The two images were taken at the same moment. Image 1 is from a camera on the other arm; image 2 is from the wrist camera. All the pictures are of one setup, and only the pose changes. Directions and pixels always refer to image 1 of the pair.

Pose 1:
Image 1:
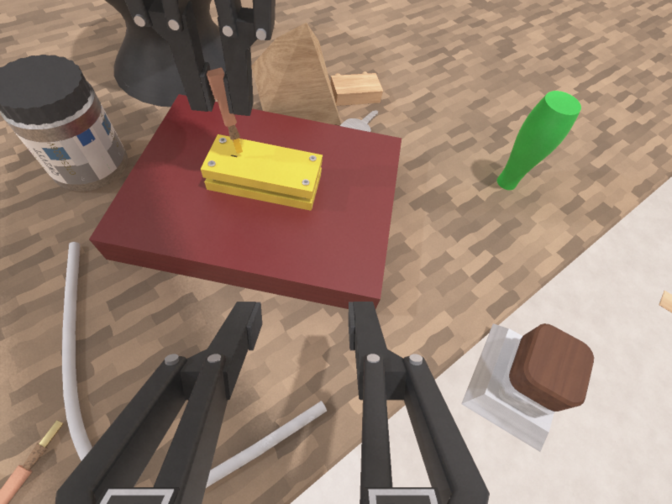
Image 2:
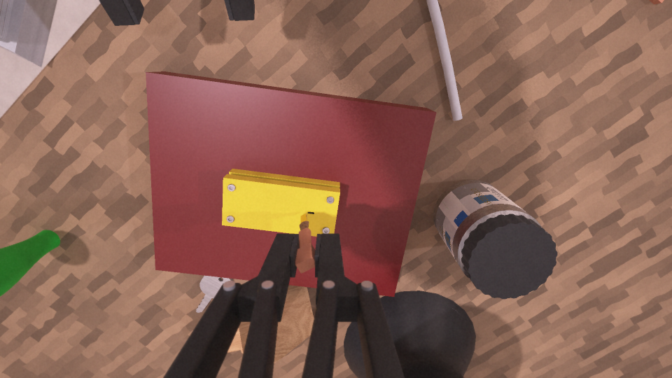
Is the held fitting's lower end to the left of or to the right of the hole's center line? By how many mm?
4.0 mm right
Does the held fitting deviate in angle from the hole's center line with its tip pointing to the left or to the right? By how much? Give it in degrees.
5.7° right
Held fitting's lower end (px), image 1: (239, 152)
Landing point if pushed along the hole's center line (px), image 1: (240, 156)
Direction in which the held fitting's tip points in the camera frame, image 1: [0.02, 0.53, 0.85]

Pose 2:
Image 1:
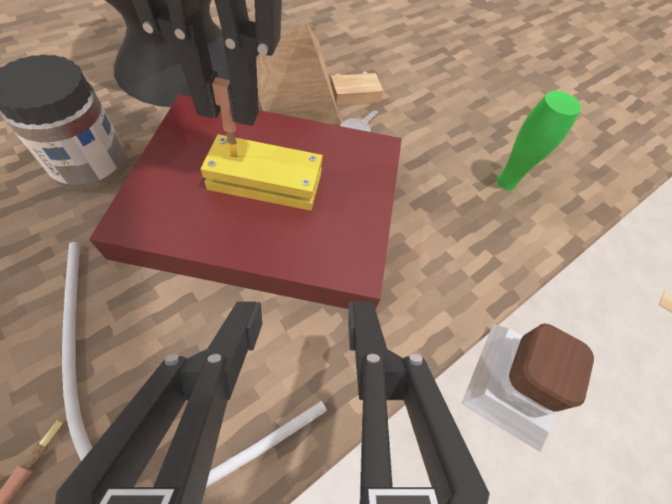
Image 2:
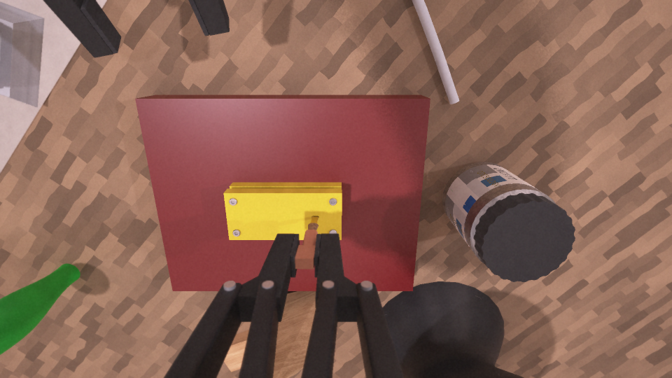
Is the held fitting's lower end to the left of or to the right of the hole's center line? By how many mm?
0.1 mm right
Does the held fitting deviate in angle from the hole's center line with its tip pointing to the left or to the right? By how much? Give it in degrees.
1.2° left
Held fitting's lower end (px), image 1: (234, 155)
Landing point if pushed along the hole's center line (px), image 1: (234, 156)
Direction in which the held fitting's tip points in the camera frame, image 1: [-0.12, 0.48, 0.87]

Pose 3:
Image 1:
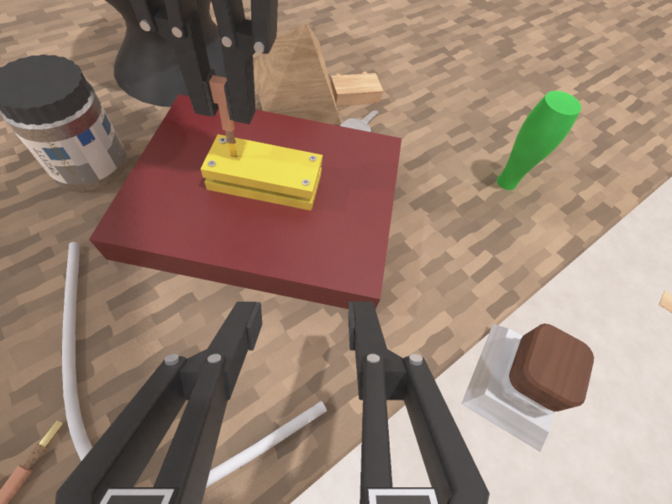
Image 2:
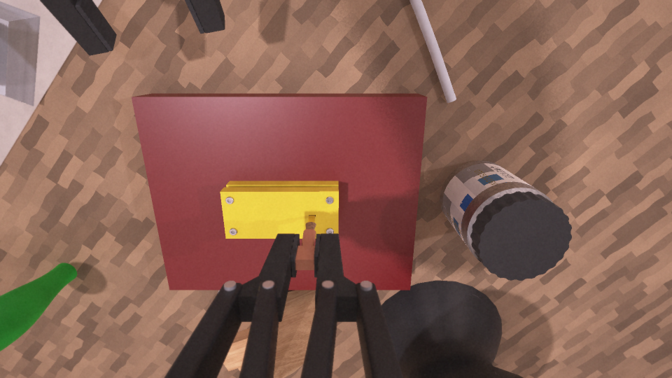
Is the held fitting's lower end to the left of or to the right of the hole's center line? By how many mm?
0.0 mm
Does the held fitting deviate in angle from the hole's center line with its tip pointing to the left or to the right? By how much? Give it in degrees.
0.1° right
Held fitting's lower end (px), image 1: (234, 155)
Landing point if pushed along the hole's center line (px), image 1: (234, 156)
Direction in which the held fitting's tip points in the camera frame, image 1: [-0.09, 0.51, 0.86]

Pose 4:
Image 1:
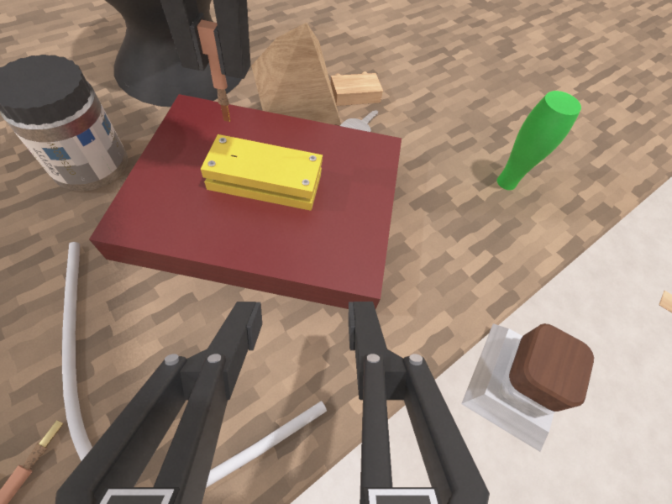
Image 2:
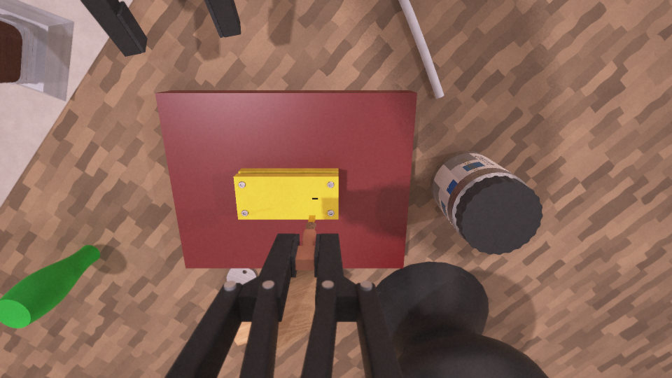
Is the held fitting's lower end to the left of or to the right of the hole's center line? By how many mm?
0.0 mm
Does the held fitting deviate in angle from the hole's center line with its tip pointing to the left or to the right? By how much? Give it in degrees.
0.0°
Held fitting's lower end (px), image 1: (227, 120)
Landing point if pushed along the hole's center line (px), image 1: (234, 156)
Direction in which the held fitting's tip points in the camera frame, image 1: [-0.09, 0.51, 0.86]
